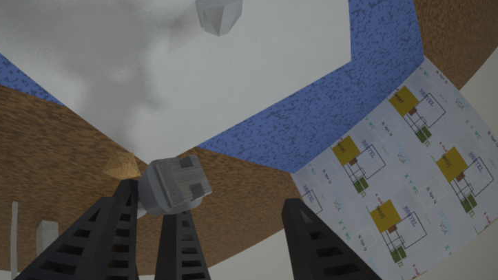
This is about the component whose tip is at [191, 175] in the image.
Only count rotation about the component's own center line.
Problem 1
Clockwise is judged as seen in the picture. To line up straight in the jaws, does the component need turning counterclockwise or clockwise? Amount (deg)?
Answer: clockwise, 20°

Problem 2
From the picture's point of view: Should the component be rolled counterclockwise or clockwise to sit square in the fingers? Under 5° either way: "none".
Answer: clockwise
